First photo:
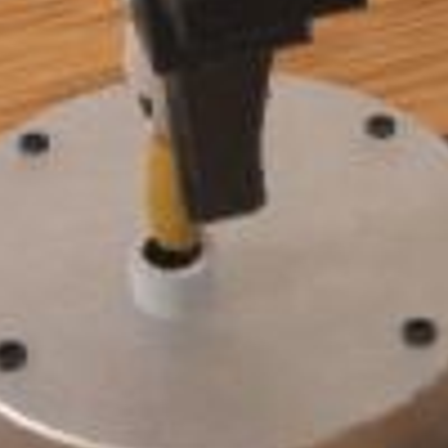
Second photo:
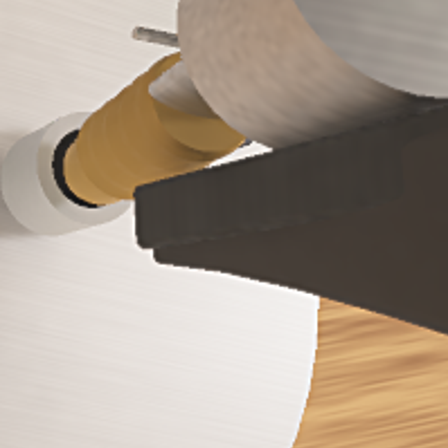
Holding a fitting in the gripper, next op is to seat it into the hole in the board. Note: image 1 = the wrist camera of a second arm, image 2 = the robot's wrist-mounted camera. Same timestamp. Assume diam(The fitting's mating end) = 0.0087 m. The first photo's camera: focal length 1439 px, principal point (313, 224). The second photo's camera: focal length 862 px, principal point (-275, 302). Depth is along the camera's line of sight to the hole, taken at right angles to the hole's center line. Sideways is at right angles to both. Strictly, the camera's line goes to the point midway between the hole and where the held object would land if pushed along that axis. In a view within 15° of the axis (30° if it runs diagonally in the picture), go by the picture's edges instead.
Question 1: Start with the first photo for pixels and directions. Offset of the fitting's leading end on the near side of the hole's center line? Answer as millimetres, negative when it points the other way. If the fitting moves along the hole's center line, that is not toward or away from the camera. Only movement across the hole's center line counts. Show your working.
The first photo: tip at (175, 234), hole at (172, 249)
The second photo: tip at (93, 173), hole at (89, 167)
Let g be the gap along the axis, d the offset away from the first photo's camera, and s the offset to the right in the first photo
s ≈ 0.7 mm
In the first photo it looks 2.4 mm out along the axis: 0.75 g + 0.66 d = 2.4
In the second photo it looks 0.2 mm out along the axis: 0.6 g - 0.39 d - 0.7 s = 0.2
Solving: g = 2.0 mm, d = 1.3 mm
Final answer: -1.3
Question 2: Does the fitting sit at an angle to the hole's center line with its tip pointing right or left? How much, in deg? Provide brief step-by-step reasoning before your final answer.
Tip at (175, 234)
10 mm back along its center line: (181, 188)
If it were straight, that would be at (171, 185)
The difference has a component of 9.1 px right
At about 6.45 px/mm, that's 9.1 / 6.45 = 1.4 mm
Its tail end leans asin(1.4 / 10) = 8° that way, so its tip points left
Final answer: left, 8 degrees
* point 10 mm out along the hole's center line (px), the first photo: (168, 202)
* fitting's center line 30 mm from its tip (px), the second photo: (266, 58)
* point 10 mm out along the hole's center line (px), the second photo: (144, 146)
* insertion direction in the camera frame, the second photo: [-0.20, 0.08, 0.98]
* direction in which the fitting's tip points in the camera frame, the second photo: [-0.07, 0.18, 0.98]
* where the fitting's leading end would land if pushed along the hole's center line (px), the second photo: (83, 177)
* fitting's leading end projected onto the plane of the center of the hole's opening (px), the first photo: (176, 244)
